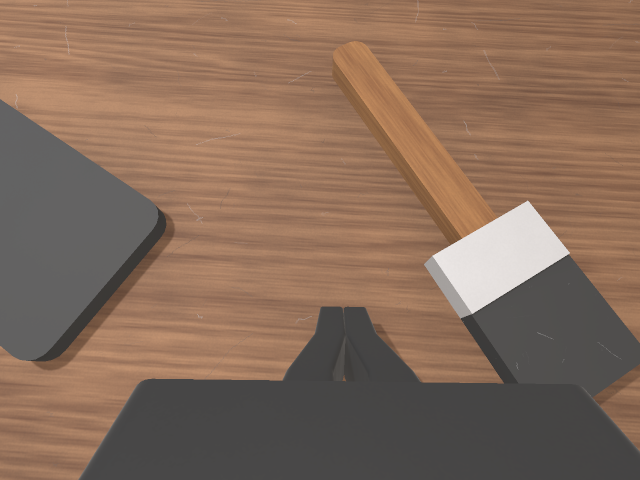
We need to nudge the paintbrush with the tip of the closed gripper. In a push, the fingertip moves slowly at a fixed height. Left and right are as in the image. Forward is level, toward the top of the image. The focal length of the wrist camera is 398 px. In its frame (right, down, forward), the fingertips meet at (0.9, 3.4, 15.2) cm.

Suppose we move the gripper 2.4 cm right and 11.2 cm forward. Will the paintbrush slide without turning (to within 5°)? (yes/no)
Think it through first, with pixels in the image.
The push goes from (342, 329) to (389, 87).
In the image, it goes mostly up.
The center of mass is at (475, 234).
The push's line passes left of the center of mass.
Pushing up, left of the center of mass, turns it clockwise.
Answer: no
